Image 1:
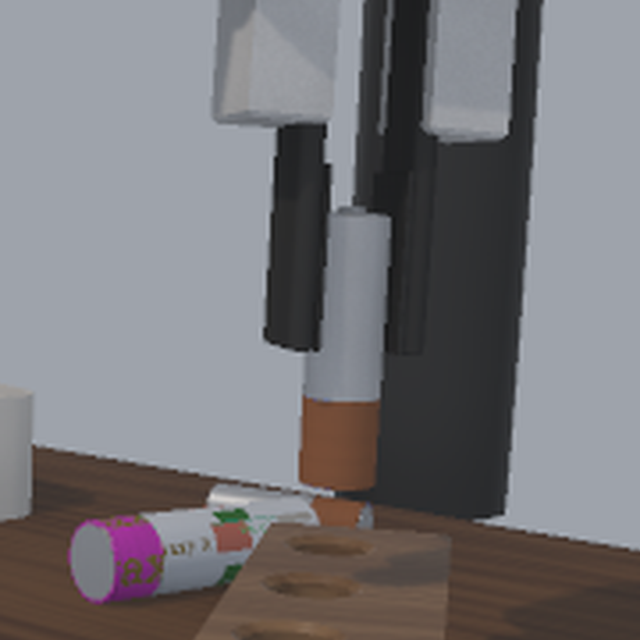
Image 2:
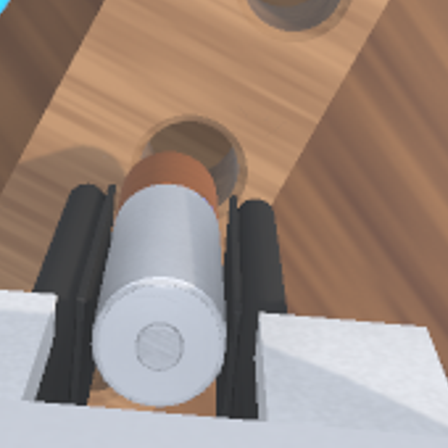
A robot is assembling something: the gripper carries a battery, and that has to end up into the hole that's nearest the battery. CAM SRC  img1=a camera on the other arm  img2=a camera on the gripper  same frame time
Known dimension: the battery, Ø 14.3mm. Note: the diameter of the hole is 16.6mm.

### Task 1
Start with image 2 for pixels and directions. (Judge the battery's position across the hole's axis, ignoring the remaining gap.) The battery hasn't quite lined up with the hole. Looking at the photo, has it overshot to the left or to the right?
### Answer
It has overshot to the left.
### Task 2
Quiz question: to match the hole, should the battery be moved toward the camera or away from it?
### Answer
Away from it
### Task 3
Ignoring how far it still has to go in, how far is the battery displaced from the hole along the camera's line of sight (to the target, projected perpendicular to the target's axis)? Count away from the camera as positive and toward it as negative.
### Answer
-2.3 mm
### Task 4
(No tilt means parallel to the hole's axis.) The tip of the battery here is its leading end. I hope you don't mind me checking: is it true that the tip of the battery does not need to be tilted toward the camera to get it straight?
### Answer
No
